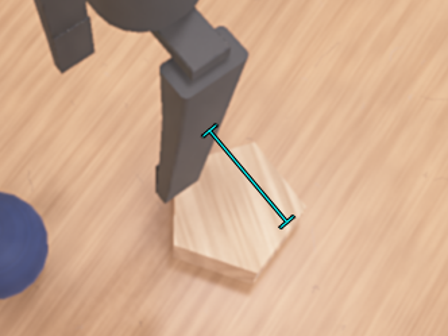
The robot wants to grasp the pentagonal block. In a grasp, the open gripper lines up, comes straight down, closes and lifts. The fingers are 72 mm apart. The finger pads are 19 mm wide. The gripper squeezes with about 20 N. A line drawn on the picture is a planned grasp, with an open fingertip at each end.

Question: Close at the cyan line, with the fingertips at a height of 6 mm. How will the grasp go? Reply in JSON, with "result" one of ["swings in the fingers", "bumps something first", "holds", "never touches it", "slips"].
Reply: {"result": "bumps something first"}
